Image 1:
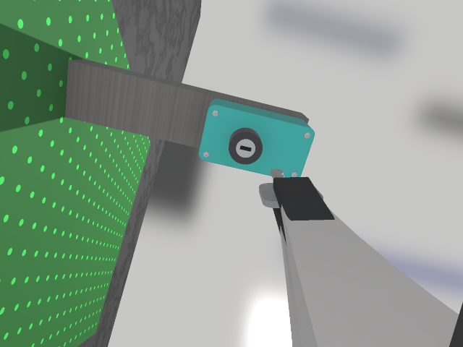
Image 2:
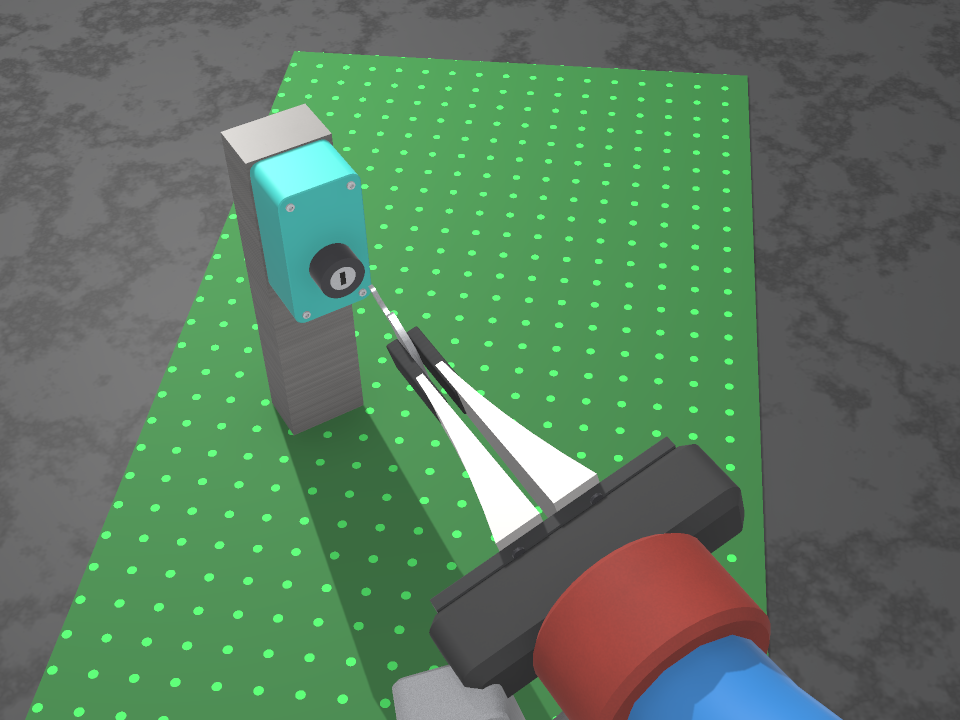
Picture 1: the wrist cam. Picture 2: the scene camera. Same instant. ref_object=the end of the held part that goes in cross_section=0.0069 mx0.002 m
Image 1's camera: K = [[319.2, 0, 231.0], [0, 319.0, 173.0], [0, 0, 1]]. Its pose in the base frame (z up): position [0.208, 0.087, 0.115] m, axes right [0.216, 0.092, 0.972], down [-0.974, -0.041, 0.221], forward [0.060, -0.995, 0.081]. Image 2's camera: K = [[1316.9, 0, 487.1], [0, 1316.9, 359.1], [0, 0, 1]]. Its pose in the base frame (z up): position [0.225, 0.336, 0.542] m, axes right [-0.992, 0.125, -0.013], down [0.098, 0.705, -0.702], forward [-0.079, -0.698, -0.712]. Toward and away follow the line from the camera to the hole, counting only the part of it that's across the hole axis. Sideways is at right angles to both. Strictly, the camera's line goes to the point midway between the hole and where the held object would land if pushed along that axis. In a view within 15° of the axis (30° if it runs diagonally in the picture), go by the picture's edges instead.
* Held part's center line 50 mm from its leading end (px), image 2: (416, 359)
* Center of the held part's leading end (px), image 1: (275, 170)
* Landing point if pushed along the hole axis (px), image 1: (270, 155)

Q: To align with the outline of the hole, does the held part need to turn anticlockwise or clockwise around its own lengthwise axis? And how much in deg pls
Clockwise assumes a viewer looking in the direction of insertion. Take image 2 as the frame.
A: Clockwise, 15°

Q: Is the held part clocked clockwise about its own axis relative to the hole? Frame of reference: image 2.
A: No
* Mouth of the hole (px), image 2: (343, 278)

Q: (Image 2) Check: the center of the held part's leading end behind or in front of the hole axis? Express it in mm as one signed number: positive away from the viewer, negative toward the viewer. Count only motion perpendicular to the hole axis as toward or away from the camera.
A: -15.3

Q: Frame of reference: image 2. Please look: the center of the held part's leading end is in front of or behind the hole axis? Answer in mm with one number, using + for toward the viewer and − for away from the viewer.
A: 15.3
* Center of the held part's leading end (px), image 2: (370, 286)
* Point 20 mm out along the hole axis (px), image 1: (246, 157)

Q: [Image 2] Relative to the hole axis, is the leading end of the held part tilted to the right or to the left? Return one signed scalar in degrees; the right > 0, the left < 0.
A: 5

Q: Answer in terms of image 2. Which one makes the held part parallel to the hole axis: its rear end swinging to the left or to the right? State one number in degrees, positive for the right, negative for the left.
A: 5
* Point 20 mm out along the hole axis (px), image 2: (362, 303)
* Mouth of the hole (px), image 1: (245, 148)
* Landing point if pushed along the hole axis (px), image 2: (340, 249)

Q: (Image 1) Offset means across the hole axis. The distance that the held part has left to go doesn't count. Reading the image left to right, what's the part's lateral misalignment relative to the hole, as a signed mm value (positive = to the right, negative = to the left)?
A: +14.6 mm
